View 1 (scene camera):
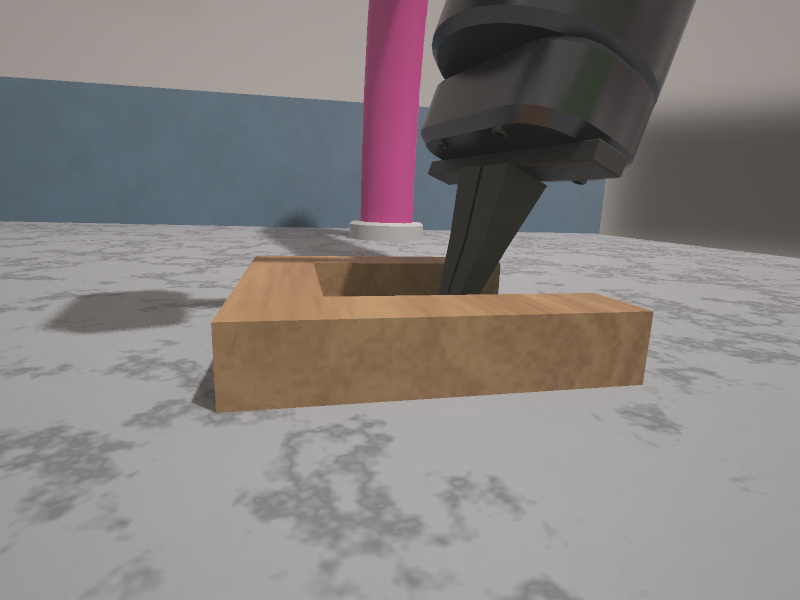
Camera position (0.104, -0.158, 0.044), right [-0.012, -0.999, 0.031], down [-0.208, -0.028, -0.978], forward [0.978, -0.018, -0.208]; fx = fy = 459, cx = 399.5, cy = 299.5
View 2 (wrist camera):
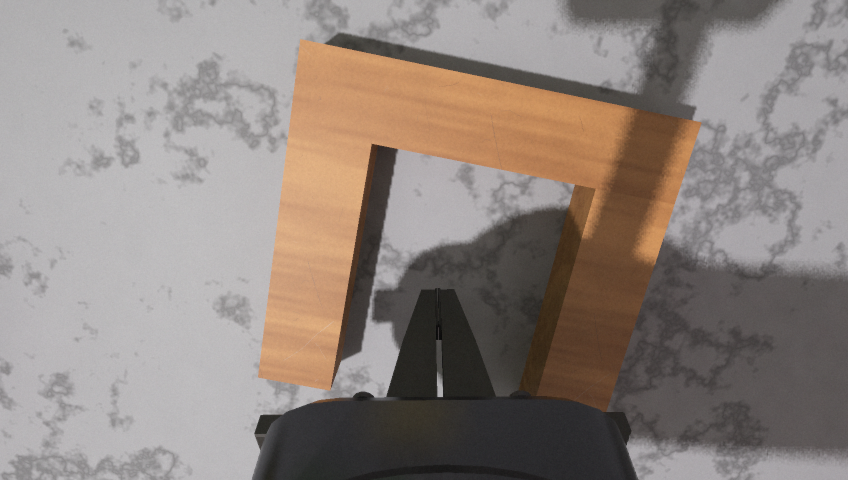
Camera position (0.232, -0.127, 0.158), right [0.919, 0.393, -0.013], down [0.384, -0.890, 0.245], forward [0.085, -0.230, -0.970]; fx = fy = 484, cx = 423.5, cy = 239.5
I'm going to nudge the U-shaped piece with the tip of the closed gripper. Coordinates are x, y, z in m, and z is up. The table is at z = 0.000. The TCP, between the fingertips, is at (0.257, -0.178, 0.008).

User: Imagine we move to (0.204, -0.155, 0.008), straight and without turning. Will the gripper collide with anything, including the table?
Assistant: Yes

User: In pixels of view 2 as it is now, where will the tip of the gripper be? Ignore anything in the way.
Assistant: (311, 165)

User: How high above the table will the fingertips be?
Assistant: 0.008 m

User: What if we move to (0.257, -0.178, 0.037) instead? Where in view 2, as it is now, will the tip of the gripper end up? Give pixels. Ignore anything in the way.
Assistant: (439, 333)

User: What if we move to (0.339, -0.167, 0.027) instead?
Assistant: (706, 387)
